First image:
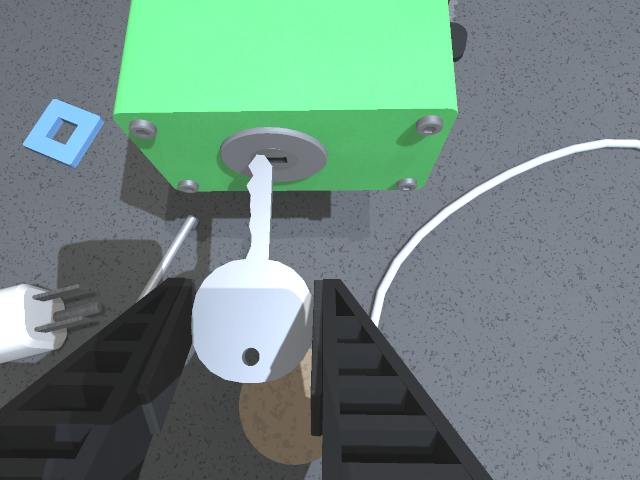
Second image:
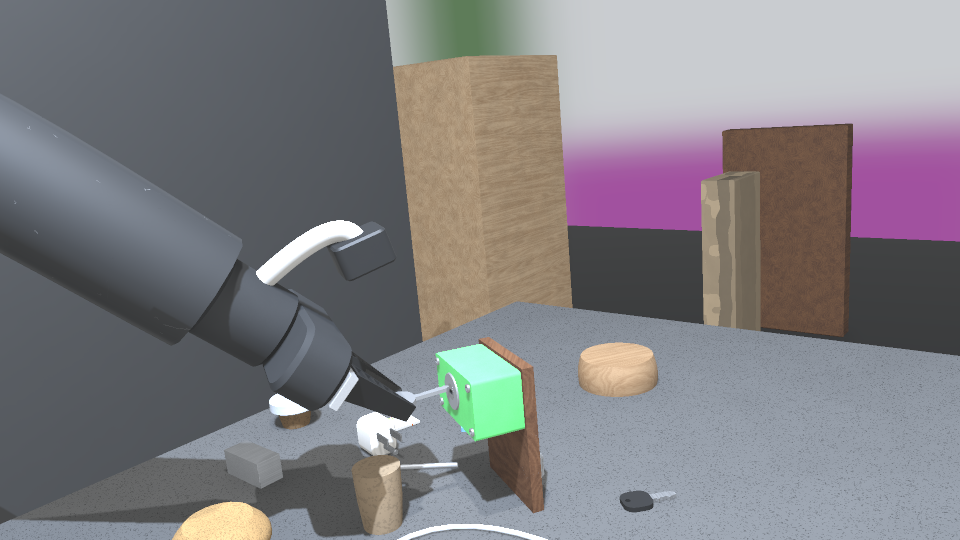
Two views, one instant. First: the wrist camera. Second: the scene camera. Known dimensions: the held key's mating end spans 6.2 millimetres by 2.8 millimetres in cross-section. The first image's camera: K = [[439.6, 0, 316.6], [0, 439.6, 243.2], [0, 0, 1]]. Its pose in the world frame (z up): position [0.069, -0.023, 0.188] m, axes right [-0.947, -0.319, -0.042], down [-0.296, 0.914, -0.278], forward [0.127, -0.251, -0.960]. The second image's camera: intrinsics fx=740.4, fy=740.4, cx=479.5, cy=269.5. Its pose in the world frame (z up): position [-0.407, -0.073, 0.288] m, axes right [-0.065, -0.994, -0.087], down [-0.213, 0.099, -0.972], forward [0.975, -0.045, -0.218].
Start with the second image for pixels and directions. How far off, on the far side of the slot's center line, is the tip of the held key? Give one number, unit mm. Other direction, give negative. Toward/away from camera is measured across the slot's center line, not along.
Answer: 1.9
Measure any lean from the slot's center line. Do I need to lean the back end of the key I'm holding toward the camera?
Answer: Yes.
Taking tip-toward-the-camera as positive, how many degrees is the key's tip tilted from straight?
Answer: 1.7 degrees
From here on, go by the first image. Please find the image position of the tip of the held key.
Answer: (261, 157)
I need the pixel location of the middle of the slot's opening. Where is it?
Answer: (274, 160)
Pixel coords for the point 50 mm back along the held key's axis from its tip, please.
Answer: (251, 362)
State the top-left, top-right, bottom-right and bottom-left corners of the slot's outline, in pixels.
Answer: (260, 157), (286, 157), (287, 162), (262, 163)
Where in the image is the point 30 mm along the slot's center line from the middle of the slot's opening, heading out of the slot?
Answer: (269, 274)
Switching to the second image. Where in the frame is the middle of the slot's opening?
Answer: (450, 391)
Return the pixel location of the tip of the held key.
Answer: (448, 387)
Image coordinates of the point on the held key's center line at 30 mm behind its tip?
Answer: (409, 398)
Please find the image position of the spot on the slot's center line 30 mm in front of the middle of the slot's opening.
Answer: (411, 400)
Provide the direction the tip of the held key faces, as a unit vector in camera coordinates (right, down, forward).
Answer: [0.92, -0.22, 0.32]
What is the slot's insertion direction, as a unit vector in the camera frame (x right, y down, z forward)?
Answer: [0.93, -0.16, 0.34]
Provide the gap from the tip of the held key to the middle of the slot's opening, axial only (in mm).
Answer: 0.2 mm
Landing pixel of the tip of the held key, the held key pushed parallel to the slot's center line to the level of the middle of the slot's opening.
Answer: (449, 387)
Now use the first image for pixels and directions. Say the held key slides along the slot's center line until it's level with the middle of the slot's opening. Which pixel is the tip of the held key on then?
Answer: (261, 156)
